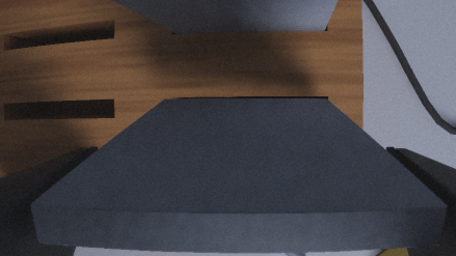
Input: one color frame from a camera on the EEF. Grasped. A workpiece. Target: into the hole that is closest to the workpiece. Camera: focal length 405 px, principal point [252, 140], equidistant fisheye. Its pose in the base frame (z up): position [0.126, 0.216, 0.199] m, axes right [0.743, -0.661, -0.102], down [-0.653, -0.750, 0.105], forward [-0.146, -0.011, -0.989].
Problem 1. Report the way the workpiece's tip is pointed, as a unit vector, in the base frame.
[0.02, 0.18, -0.98]
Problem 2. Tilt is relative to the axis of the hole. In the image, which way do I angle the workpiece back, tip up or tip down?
Tip down
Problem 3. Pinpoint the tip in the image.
[245, 106]
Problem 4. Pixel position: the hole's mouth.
[248, 106]
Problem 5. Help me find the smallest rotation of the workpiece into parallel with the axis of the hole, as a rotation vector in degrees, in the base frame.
[-10, 1, 0]
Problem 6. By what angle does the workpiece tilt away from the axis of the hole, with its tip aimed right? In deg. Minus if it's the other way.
-6
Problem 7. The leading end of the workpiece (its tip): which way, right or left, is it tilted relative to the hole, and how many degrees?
Left, 6°
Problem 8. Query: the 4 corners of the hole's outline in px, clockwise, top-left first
[171, 97], [328, 96], [328, 117], [172, 117]
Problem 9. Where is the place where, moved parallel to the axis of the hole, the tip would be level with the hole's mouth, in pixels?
[248, 106]
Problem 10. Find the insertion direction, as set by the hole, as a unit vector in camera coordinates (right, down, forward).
[0.10, -0.10, 0.99]
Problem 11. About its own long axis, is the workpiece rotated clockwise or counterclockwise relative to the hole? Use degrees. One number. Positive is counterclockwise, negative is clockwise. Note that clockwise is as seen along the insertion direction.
-1
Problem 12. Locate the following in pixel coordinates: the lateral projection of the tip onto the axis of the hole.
[245, 107]
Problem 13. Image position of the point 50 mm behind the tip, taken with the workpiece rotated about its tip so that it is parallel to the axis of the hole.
[218, 111]
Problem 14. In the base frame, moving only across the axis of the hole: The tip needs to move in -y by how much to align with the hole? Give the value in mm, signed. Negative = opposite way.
0.2
